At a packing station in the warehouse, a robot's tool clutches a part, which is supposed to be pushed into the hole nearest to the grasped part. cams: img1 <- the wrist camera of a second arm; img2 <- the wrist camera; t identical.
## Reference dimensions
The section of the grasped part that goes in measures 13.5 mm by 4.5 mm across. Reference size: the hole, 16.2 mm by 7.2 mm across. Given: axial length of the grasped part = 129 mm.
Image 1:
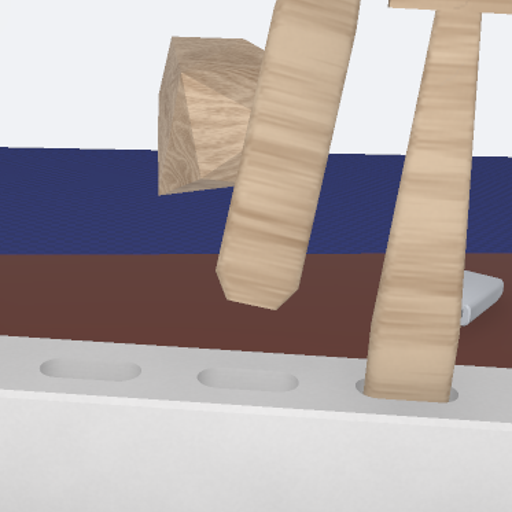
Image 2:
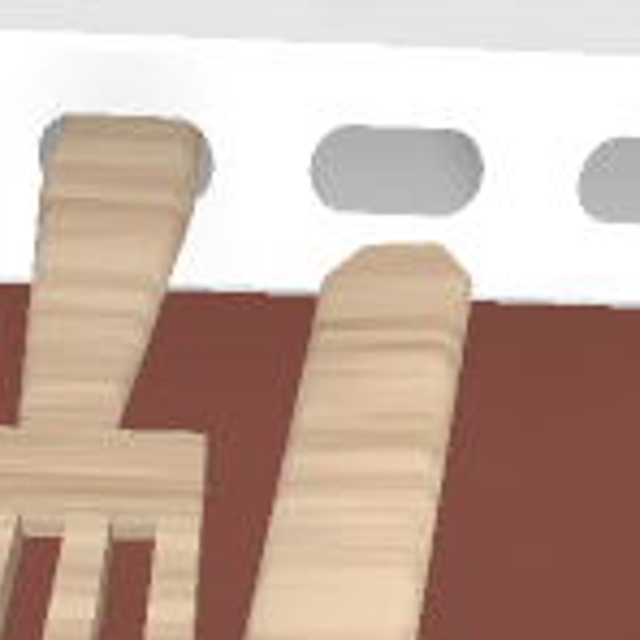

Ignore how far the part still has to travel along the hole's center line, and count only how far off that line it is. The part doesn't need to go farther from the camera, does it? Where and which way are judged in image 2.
No, it doesn't.

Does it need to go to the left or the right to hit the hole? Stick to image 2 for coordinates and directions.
right

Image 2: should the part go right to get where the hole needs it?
yes

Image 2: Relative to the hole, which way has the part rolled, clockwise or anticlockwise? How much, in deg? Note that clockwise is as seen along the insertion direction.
anticlockwise, 11°

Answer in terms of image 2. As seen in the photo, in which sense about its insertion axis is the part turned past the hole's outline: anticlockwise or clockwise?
anticlockwise

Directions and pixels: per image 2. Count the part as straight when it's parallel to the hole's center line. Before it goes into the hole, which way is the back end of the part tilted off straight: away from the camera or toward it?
The back end is tilted 17° away from the camera.

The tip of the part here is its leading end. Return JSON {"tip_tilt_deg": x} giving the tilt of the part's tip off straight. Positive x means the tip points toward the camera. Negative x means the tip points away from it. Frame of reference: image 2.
{"tip_tilt_deg": 17}
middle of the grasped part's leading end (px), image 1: (251, 304)
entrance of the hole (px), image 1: (248, 379)
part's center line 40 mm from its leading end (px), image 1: (307, 55)
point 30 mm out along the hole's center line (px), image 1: (258, 194)
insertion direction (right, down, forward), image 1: [-0.05, 0.93, 0.36]
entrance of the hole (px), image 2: (396, 171)
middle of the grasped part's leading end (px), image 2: (402, 256)
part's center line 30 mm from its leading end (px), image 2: (353, 517)
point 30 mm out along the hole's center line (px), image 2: (420, 298)
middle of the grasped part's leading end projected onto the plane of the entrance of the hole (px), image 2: (394, 211)
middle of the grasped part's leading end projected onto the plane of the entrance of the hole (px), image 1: (247, 370)

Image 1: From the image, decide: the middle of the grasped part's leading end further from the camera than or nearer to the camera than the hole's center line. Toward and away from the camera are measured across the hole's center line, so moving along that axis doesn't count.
further

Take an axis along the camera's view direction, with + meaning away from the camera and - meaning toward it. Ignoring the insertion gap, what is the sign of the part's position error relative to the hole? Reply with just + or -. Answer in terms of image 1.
+
